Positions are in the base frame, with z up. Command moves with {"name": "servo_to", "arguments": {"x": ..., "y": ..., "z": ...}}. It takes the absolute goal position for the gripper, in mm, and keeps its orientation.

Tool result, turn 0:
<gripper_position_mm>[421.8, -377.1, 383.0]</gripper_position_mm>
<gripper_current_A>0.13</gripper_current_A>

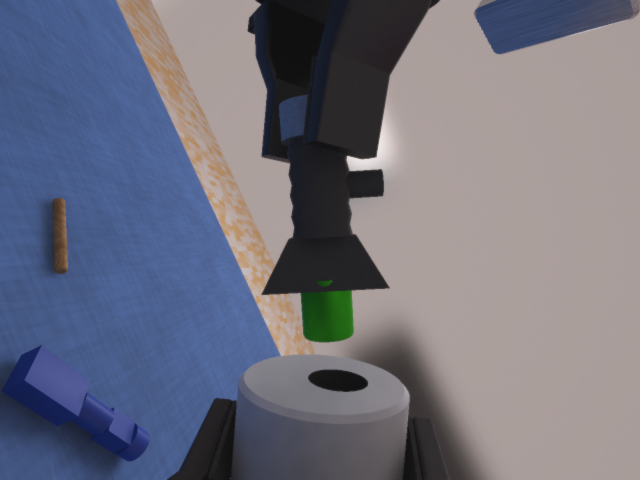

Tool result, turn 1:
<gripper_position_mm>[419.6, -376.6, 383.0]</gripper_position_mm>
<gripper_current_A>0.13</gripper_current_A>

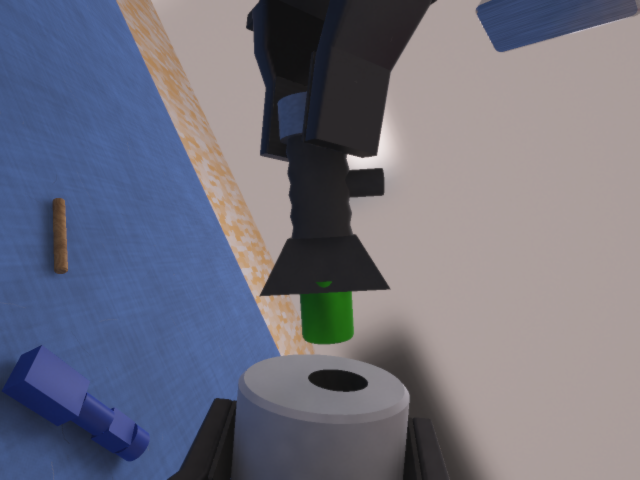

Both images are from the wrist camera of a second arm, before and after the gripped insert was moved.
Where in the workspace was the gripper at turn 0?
[421.8, -377.1, 383.0]
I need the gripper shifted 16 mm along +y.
{"name": "servo_to", "arguments": {"x": 419.6, "y": -360.6, "z": 383.0}}
